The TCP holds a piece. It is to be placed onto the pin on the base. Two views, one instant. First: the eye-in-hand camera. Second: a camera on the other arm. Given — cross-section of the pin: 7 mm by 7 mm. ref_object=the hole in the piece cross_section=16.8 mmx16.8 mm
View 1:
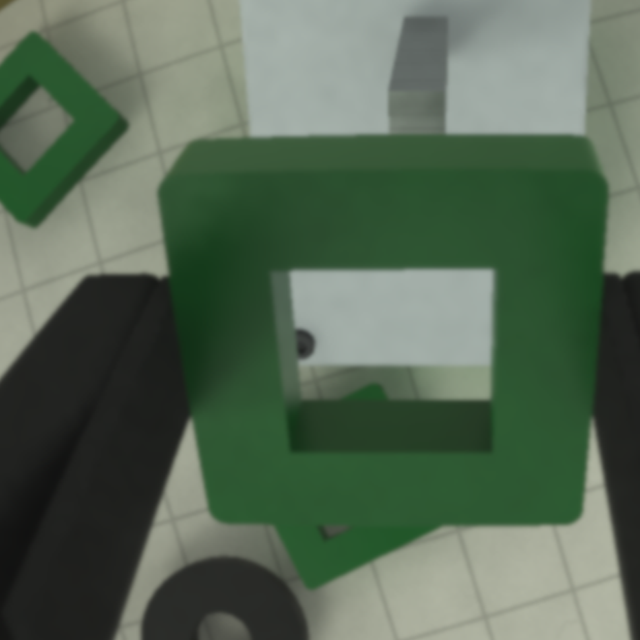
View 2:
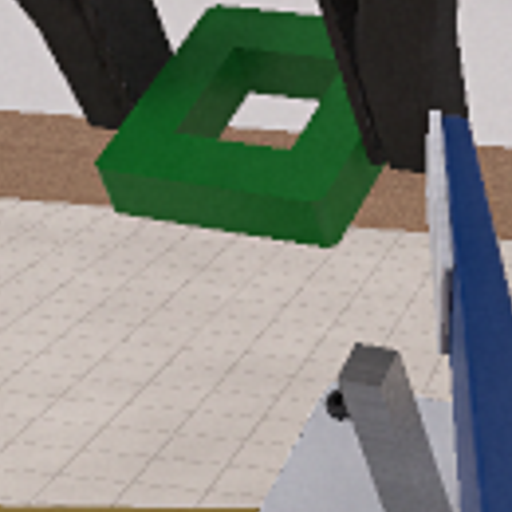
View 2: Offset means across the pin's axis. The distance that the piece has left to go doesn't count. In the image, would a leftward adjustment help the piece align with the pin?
No
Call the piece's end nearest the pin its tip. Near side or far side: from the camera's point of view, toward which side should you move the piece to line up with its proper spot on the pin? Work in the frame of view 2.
Far side
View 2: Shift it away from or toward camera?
Away
